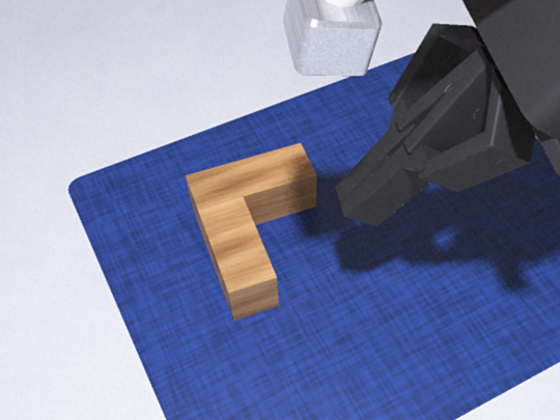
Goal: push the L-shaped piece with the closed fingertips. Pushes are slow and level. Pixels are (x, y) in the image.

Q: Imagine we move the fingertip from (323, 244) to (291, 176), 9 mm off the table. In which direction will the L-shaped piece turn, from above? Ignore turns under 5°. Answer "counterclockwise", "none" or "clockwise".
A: counterclockwise
